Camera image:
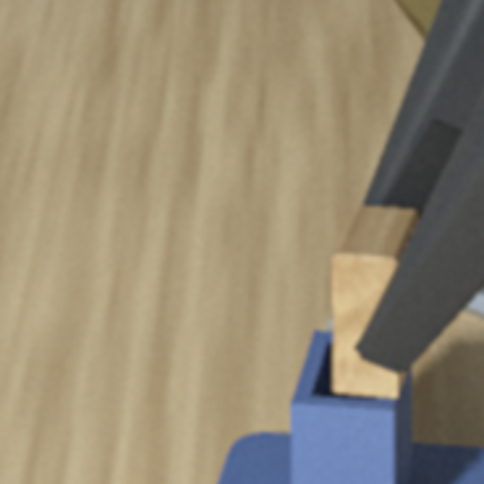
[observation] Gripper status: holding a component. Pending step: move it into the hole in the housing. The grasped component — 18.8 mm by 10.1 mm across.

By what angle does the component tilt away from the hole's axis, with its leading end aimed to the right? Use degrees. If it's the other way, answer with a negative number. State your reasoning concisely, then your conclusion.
Leading end at x=376, y=369
20 mm back along its center line: x=376, y=258
If it were straight, that would be at x=376, y=258
The difference has a component of 0.0 px to the right
At about 6.39 px/mm, that's 0.0 / 6.39 = 0.0 mm
Its rear end leans asin(0.0 / 20) = 0° that way
Answer: 0

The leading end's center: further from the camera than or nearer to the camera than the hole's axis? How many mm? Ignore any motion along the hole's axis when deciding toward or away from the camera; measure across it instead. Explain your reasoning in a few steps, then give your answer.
Leading end at x=376, y=369, hole at x=352, y=368
Gap along the axis ≈ 0.2 mm
Pushed straight in, it lands at x=376, y=370
Its miss has a component of 1.7 px nearer to the camera
Scale that way ≈ 3.0 px/mm
Offset = 1.7 / 3.0 = 0.6 mm
Answer: nearer, 0.6 mm

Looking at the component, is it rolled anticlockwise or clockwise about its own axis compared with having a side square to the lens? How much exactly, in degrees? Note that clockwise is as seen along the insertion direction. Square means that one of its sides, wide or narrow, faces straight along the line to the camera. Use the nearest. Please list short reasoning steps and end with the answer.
Across its leading end, its midline runs from x=350, y=367 to x=404, y=372
Square to the camera, that would run from x=349, y=369 to x=404, y=369
So it's rolled about 11° clockwise
Answer: clockwise, 11°

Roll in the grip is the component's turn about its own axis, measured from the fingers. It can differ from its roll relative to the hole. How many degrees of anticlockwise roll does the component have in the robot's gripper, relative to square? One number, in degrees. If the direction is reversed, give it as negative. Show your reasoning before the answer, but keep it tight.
Across its leading end, its midline runs from x=350, y=367 to x=404, y=372
Square in the fingers, that would run from x=349, y=371 to x=404, y=367
So it's rolled about 19° clockwise
Answer: -19
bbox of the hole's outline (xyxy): [310, 338, 393, 400]
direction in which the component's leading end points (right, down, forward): [0.05, 0.89, 0.46]
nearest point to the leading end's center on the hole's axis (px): x=352, y=368
